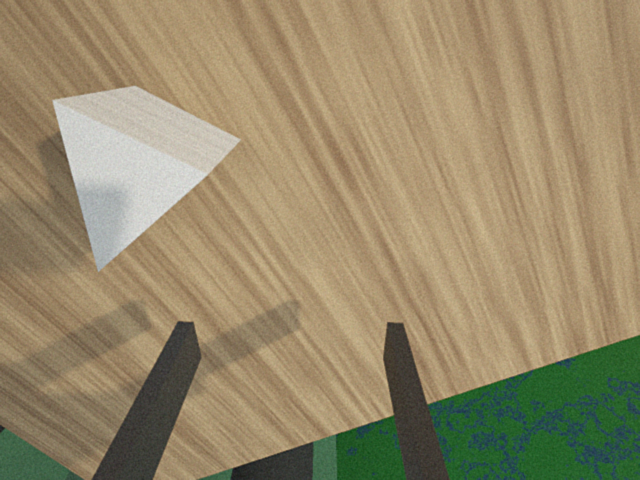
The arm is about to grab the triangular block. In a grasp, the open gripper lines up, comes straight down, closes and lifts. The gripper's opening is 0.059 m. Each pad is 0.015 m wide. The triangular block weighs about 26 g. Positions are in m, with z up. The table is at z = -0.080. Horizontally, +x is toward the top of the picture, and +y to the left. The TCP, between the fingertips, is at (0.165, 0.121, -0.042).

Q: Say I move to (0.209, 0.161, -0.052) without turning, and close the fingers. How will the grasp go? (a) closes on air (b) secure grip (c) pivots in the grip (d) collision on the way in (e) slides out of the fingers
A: b
